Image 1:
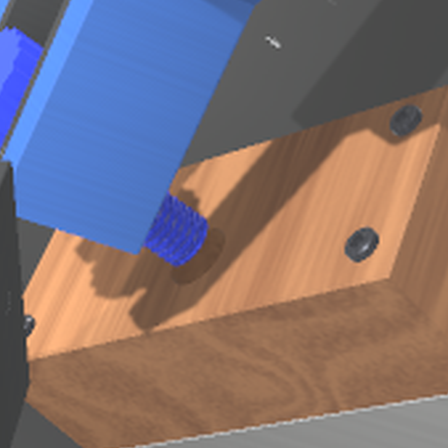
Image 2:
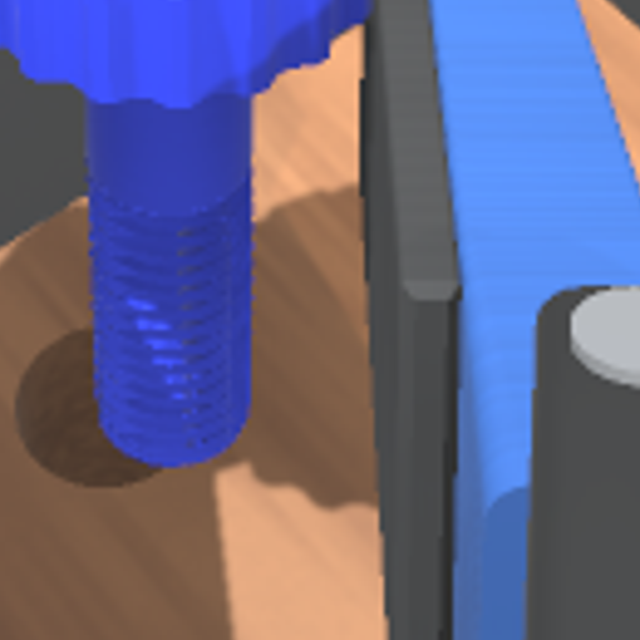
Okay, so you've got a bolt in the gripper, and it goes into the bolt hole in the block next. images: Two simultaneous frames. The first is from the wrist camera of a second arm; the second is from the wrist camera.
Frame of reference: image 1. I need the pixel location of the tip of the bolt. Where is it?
[189, 242]
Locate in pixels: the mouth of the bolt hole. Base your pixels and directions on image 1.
[197, 256]
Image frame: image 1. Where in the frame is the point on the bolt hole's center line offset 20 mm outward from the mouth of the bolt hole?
[98, 163]
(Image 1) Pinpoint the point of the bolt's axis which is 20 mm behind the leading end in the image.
[77, 164]
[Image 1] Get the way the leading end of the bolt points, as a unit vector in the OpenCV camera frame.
[0.69, 0.55, 0.46]
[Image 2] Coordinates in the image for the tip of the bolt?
[173, 407]
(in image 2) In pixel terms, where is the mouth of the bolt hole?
[107, 404]
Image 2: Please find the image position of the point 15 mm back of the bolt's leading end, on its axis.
[170, 204]
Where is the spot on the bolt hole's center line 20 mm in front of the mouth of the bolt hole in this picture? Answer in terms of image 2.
[88, 172]
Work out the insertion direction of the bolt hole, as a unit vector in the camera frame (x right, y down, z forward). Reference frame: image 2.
[0.00, 0.72, 0.70]
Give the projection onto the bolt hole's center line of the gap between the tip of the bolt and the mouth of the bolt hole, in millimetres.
0.6
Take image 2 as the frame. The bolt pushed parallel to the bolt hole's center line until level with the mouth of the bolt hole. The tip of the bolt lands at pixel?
[173, 413]
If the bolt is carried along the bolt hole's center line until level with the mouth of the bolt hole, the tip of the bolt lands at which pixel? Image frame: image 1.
[192, 244]
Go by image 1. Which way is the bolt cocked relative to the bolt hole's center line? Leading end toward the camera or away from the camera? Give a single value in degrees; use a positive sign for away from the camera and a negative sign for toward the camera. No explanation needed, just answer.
-1
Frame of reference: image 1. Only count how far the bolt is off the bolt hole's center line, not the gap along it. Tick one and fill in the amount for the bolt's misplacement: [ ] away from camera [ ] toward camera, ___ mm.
Away from camera, 3.4 mm
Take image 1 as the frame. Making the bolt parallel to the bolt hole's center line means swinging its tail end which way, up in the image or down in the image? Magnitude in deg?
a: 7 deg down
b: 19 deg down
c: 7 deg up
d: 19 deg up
c
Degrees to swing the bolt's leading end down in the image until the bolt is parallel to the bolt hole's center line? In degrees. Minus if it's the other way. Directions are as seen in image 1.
7
